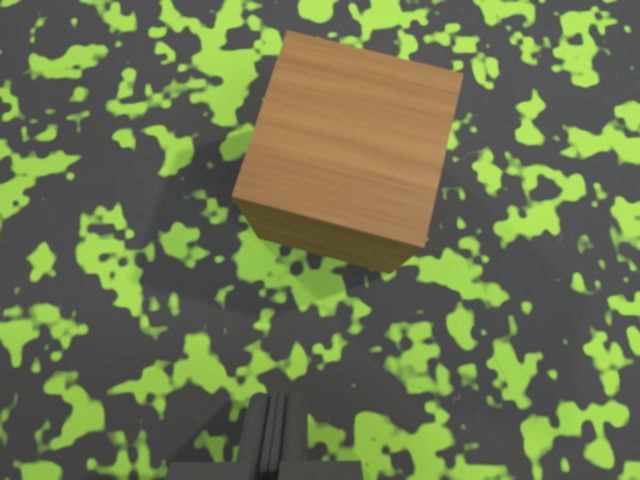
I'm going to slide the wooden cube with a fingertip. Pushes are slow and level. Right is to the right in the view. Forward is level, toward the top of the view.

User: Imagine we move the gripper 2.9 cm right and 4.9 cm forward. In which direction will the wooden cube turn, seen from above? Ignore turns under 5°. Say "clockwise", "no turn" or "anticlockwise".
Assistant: anticlockwise
